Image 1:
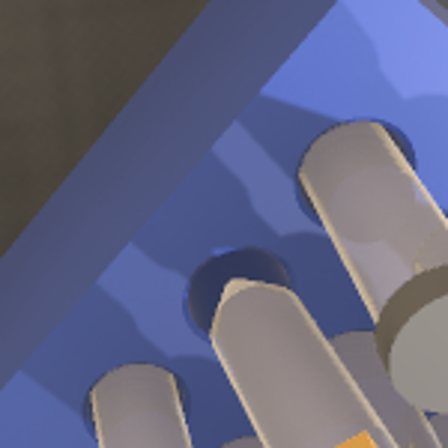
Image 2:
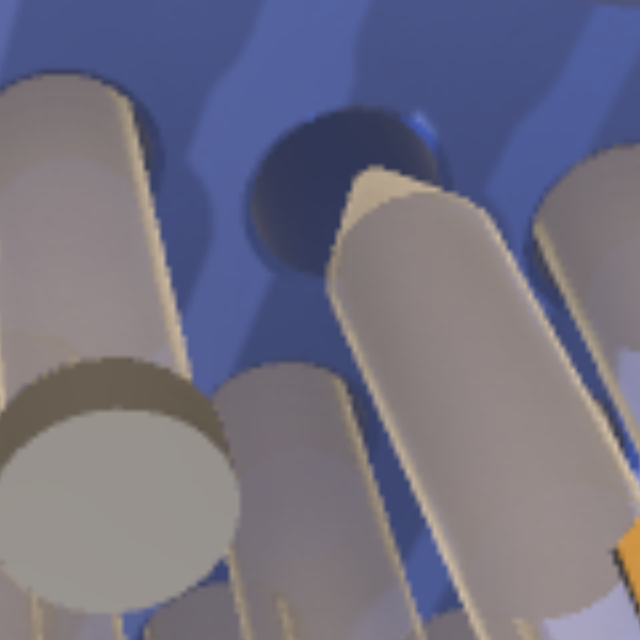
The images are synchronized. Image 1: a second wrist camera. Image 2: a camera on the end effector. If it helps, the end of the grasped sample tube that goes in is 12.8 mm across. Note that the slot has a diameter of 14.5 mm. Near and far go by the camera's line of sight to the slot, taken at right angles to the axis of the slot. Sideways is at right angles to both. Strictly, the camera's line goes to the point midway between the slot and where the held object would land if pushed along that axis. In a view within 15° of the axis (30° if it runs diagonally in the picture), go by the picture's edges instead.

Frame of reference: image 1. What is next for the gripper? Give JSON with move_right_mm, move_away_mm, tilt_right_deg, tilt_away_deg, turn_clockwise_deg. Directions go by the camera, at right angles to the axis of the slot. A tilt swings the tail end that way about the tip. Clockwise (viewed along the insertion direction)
{"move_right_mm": 0.1, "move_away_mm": 2.5, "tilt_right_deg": -5, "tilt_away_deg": 1, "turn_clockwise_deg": 0}
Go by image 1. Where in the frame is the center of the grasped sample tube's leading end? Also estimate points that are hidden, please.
[235, 289]
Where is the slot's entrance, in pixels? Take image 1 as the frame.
[240, 298]
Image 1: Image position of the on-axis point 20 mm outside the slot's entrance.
[269, 376]
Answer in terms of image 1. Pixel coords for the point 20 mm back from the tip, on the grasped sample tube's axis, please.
[277, 360]
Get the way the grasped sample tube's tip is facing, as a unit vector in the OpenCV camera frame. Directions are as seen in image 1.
[-0.13, -0.54, 0.83]
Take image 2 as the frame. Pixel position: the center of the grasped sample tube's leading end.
[373, 186]
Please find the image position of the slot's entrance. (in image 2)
[347, 201]
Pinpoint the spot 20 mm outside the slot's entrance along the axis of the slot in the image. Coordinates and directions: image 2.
[397, 340]
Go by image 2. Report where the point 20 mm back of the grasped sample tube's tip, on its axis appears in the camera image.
[447, 334]
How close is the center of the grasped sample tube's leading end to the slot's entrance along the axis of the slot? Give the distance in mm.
1 mm
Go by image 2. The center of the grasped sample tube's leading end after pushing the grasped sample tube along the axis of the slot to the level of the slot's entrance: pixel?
[369, 177]
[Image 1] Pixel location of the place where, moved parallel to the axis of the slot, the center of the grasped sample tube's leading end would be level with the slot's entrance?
[234, 284]
